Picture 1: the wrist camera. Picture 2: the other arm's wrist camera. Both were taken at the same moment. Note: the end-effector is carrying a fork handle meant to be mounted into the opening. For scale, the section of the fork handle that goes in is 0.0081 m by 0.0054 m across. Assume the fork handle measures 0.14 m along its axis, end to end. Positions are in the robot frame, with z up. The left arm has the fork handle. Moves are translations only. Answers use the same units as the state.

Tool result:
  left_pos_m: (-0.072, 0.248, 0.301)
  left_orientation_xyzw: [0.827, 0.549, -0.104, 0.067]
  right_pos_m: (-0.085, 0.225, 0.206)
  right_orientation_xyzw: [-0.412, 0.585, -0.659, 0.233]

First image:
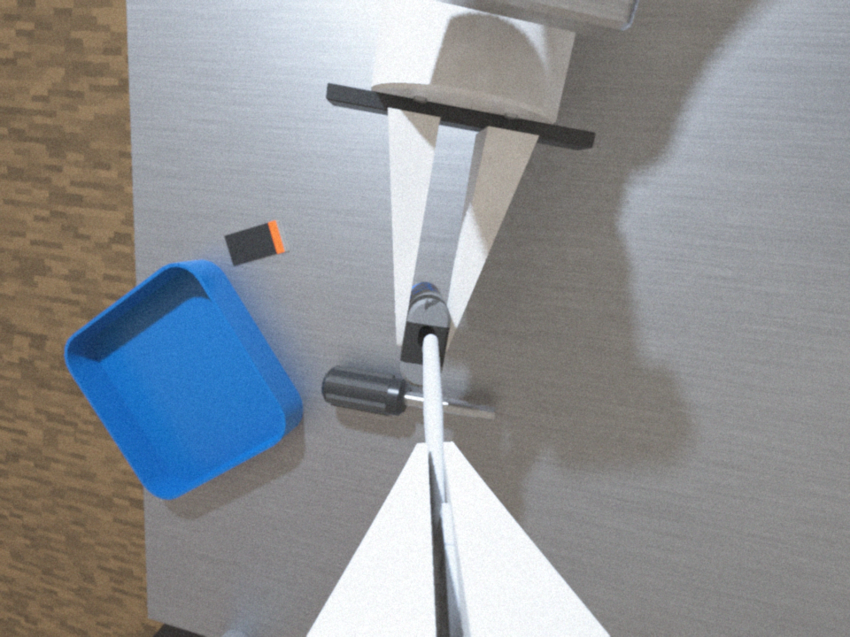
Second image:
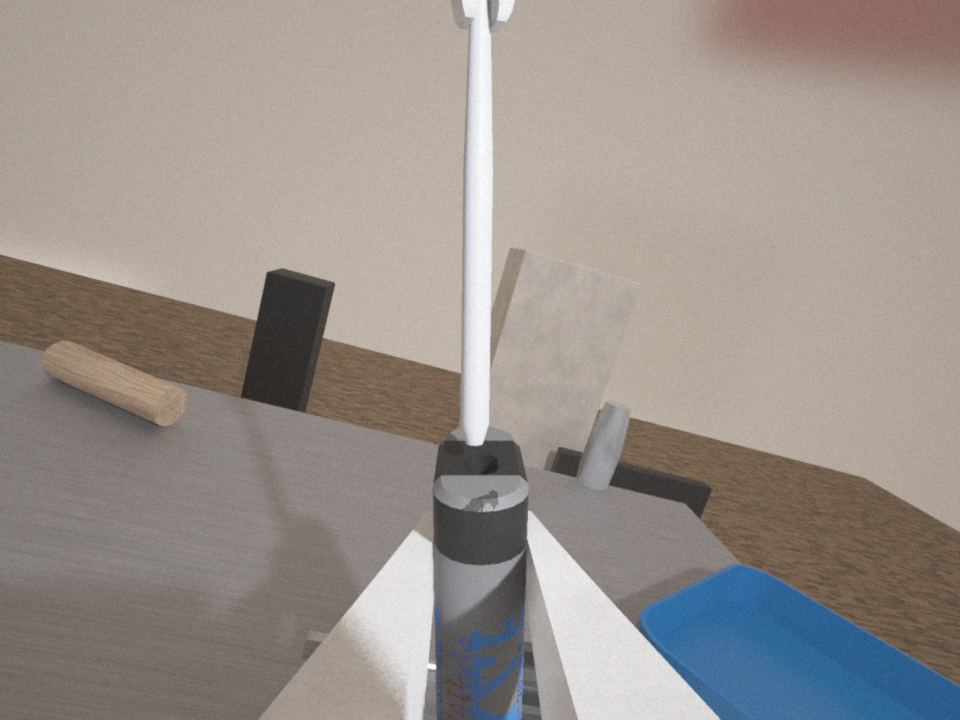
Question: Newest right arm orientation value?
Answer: [-0.412, 0.585, -0.659, 0.233]
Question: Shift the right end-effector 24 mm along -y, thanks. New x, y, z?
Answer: (-0.085, 0.201, 0.206)
